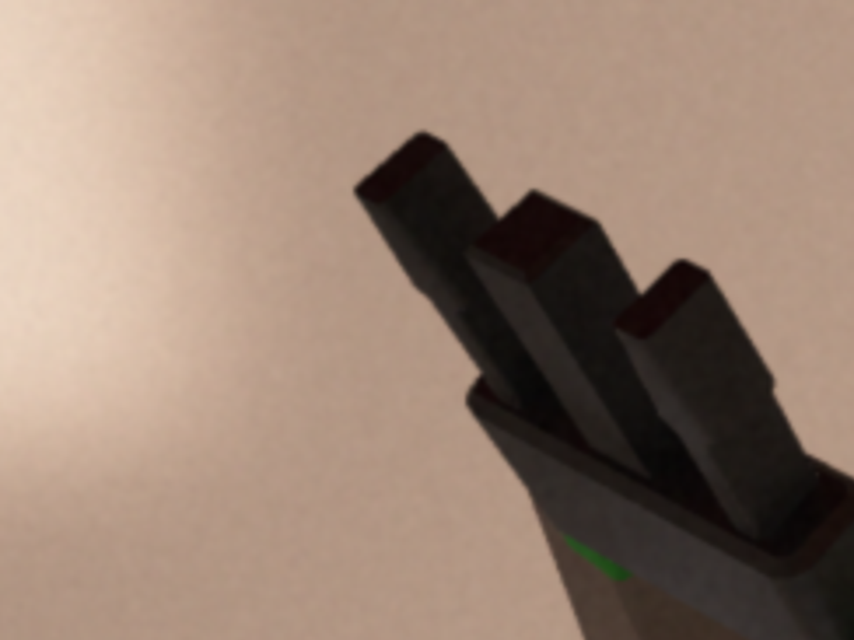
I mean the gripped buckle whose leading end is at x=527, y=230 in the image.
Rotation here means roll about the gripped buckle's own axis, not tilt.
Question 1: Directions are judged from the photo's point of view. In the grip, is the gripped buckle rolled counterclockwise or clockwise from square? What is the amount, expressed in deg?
Counterclockwise, 5 degrees
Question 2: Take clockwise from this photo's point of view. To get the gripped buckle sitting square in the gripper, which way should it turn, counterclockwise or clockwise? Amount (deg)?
Clockwise, 5 degrees
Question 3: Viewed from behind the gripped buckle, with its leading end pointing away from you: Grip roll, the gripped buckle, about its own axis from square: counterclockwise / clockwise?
Clockwise
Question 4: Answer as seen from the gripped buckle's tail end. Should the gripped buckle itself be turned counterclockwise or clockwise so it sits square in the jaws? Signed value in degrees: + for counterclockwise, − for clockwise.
+5
